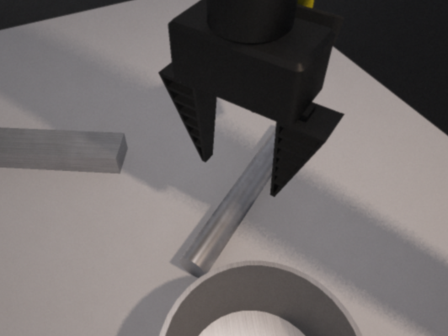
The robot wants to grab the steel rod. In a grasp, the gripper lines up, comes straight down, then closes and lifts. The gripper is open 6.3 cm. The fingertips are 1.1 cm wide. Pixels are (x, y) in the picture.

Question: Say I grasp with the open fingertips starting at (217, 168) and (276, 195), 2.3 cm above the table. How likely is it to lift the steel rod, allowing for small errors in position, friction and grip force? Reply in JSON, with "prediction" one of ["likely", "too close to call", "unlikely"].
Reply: {"prediction": "unlikely"}
